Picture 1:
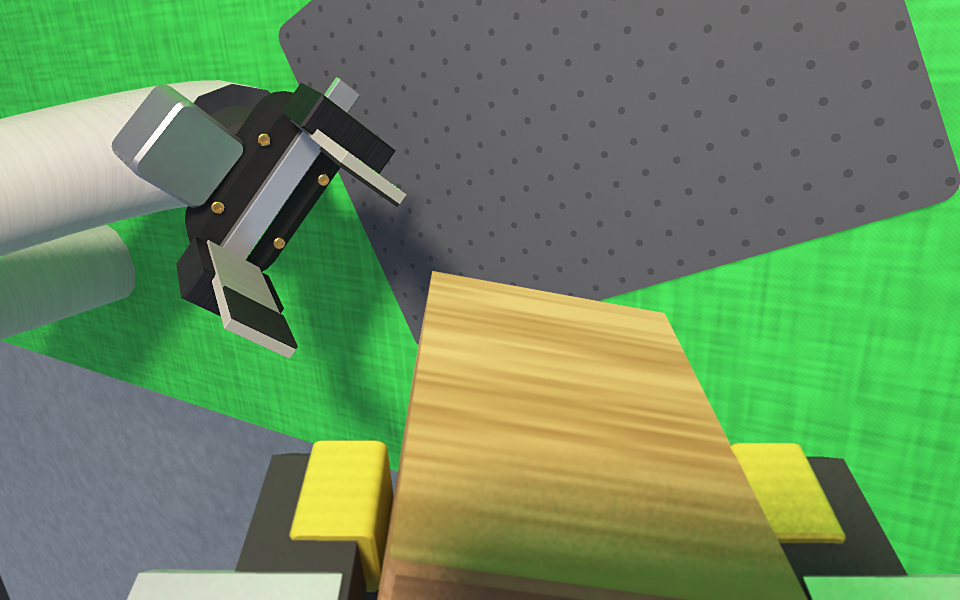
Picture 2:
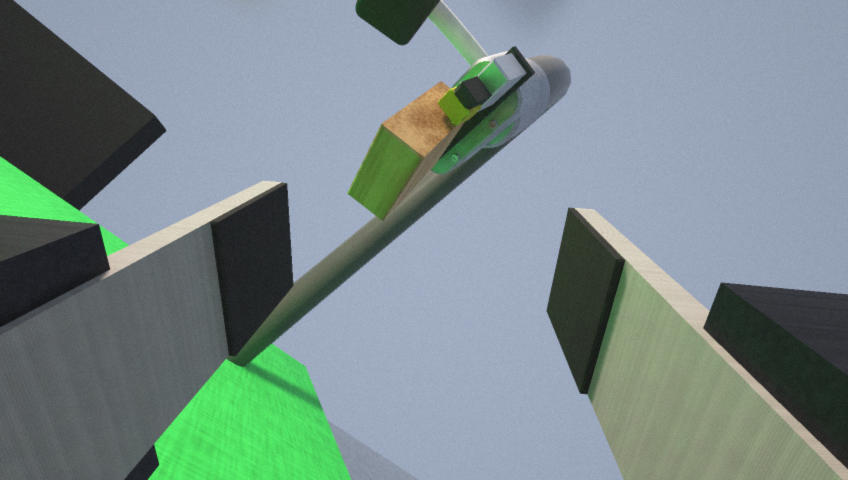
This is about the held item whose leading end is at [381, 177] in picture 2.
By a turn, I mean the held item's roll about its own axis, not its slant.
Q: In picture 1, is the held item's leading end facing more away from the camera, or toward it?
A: Away
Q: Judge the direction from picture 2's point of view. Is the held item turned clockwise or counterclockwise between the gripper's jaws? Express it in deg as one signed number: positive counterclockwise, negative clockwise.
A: 11.1
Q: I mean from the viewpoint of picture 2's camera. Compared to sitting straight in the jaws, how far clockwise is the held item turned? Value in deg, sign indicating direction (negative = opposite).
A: -11.1
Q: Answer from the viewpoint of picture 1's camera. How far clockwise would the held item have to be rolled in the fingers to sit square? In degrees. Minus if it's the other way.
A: -11.1
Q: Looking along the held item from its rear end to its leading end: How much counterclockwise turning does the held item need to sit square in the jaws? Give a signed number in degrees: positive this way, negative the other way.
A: 11.1
